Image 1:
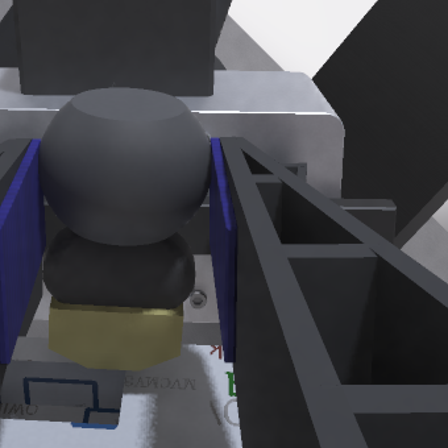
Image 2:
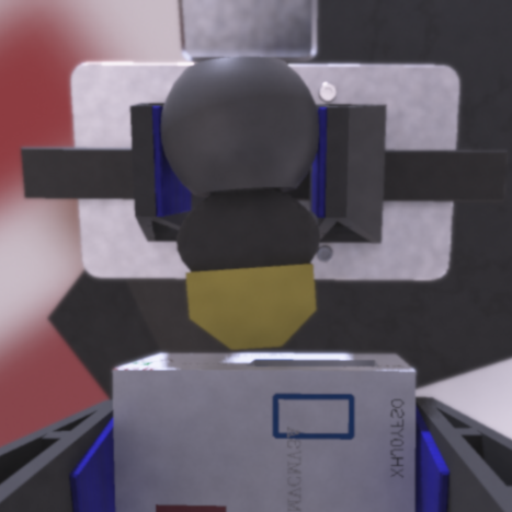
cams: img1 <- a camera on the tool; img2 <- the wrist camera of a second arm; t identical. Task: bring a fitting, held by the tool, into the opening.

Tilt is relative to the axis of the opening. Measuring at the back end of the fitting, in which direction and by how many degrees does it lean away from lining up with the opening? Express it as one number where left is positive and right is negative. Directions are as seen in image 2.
+4°

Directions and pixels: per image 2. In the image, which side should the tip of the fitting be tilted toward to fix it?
Left

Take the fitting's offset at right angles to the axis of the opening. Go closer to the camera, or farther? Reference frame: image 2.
Farther.

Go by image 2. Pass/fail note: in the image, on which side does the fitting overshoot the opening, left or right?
Left

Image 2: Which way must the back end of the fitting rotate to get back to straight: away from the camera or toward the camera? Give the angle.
Away from the camera, 4°
